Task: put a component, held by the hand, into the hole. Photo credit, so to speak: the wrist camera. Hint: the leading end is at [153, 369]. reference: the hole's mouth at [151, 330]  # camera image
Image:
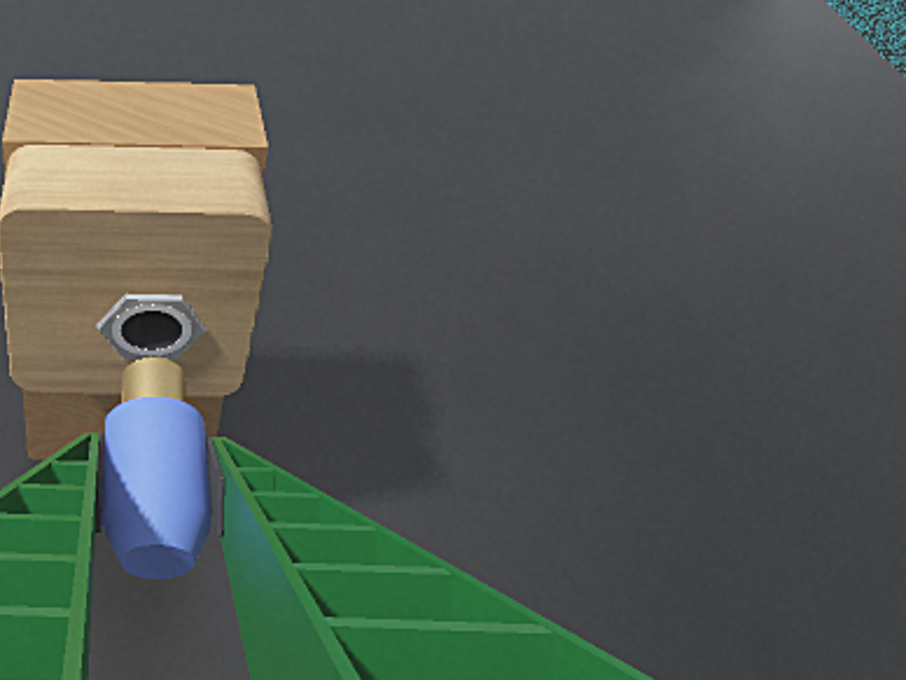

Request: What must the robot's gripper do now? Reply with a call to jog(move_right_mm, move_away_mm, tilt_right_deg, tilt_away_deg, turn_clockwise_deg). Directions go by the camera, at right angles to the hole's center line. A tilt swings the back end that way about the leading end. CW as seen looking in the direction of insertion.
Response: jog(-0.1, 0.0, 0, 0, 0)

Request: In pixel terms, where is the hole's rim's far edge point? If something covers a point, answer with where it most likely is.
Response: [152, 350]

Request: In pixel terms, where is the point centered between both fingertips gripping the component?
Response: [154, 460]

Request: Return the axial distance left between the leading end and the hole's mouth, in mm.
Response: 11

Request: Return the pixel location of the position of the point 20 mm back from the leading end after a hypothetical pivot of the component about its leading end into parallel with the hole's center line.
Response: [155, 453]

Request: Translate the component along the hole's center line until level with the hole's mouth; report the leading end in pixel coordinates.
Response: [152, 330]
